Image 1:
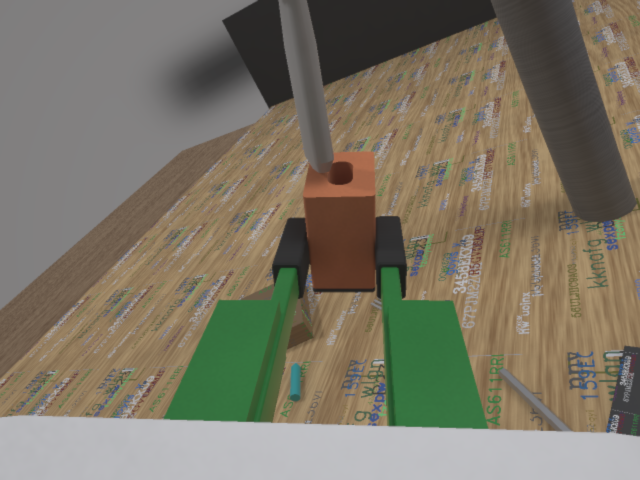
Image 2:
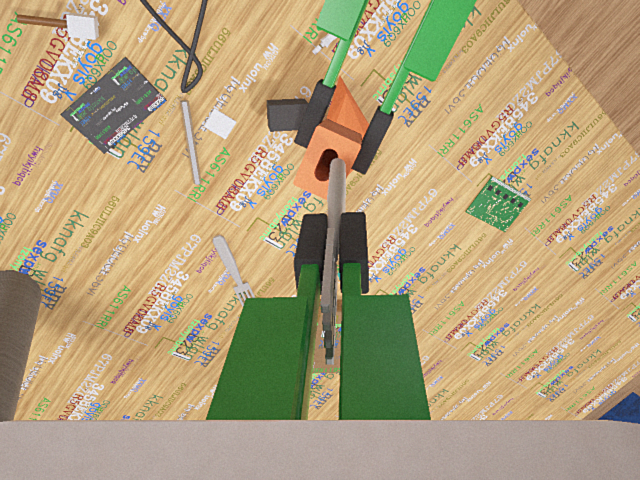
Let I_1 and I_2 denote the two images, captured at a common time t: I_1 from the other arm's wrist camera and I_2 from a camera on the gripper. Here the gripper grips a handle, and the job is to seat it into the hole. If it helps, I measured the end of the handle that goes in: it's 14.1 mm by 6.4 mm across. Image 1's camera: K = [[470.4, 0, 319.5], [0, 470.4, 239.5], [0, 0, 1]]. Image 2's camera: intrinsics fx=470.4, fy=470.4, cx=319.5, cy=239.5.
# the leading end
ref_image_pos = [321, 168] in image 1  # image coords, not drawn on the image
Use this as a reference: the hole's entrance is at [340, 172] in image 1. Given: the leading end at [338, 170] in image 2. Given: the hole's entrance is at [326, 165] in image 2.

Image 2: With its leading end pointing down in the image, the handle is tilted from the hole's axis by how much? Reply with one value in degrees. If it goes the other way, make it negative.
-10
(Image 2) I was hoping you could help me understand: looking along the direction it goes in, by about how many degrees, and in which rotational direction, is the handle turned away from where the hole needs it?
27° counterclockwise
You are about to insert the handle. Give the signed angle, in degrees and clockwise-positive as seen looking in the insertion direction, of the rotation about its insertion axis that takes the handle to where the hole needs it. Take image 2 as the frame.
+27°
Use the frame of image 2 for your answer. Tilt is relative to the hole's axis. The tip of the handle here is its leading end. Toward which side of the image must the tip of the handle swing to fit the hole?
Right
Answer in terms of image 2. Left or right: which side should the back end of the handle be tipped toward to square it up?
Left
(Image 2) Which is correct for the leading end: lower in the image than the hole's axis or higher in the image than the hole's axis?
Lower
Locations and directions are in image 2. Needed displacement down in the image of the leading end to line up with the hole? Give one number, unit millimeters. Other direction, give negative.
-1.9
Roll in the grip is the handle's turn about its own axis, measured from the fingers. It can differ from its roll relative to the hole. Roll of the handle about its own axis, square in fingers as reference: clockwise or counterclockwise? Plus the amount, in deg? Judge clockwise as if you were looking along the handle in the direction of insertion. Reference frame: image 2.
0°
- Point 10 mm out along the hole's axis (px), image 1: [339, 143]
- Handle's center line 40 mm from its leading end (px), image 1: [297, 31]
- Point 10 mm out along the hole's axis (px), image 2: [324, 169]
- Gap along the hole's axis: 1.8 mm
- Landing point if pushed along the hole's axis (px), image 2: [338, 169]
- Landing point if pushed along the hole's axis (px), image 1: [321, 174]
